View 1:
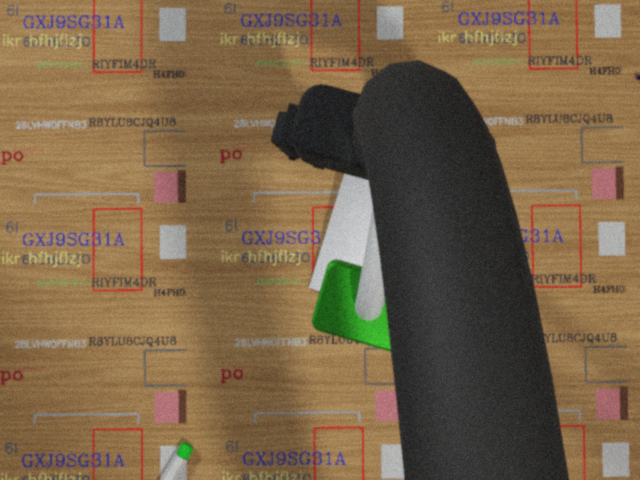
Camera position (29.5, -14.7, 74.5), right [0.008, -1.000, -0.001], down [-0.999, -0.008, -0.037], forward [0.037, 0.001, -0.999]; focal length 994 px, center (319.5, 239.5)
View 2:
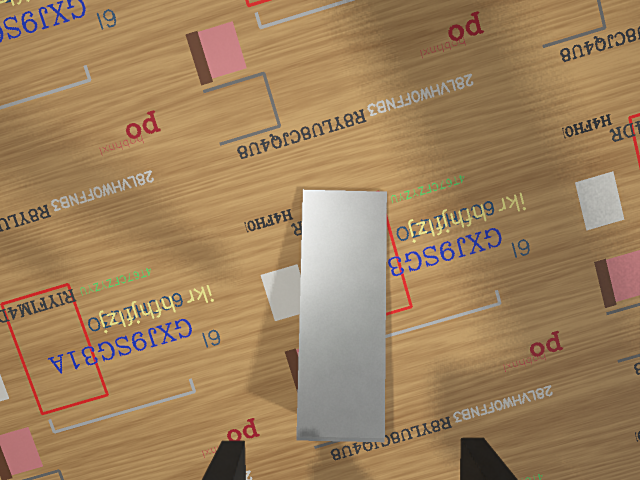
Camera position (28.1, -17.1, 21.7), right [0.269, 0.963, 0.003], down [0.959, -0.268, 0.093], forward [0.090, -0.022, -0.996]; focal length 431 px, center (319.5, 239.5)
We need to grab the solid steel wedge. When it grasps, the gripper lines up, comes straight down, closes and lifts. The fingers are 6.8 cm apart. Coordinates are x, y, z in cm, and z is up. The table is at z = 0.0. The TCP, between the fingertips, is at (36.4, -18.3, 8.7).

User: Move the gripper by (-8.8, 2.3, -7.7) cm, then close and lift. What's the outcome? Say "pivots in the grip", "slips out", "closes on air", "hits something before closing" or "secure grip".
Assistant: closes on air

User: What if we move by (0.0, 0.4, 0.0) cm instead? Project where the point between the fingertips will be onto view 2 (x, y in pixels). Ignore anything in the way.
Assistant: (366, 458)

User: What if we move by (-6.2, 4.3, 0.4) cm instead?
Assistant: (439, 238)

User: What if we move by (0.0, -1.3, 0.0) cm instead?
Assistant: (312, 472)
